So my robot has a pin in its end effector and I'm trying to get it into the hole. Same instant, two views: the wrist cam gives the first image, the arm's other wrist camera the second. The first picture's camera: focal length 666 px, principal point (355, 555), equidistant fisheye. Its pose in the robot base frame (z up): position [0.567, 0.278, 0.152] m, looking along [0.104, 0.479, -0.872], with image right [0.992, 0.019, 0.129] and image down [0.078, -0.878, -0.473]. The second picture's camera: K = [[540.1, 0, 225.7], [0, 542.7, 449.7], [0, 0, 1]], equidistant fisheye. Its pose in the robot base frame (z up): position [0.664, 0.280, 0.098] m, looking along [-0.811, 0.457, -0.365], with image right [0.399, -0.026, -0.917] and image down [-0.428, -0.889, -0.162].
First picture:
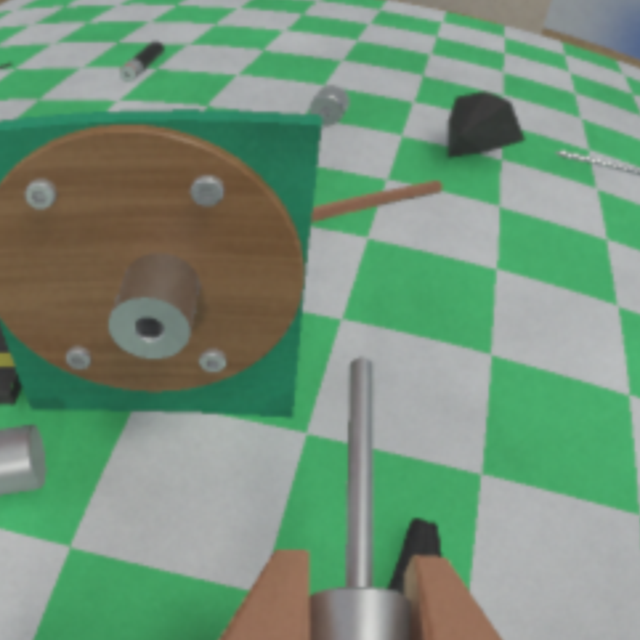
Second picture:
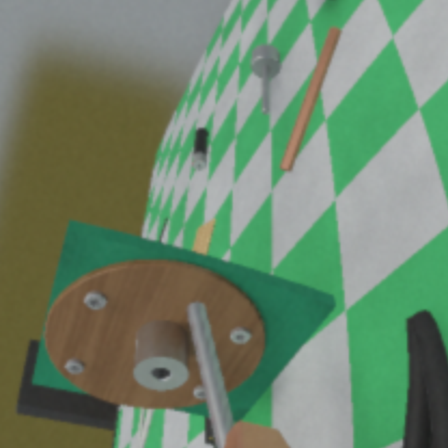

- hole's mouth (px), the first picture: (149, 329)
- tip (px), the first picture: (361, 362)
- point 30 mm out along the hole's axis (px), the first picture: (119, 449)
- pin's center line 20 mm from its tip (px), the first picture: (360, 460)
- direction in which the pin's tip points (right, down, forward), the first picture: [0.01, -0.95, 0.31]
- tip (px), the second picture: (195, 306)
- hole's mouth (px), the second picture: (161, 374)
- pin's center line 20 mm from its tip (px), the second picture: (212, 378)
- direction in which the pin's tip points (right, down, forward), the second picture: [-0.21, -0.89, 0.40]
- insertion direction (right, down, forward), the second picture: [-0.04, -0.87, 0.49]
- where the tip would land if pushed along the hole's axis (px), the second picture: (195, 274)
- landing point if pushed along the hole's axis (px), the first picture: (360, 321)
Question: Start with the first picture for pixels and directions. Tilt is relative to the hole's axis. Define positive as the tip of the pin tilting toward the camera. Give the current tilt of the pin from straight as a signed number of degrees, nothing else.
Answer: 10.7
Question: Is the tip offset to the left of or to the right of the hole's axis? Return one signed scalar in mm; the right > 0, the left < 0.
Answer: 41
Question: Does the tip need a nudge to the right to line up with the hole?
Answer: no
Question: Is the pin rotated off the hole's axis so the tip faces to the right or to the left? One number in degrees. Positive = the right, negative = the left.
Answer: -0.4
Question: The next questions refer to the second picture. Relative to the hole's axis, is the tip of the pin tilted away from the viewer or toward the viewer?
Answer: toward
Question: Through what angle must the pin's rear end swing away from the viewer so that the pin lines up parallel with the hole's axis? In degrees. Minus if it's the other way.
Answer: -3.8
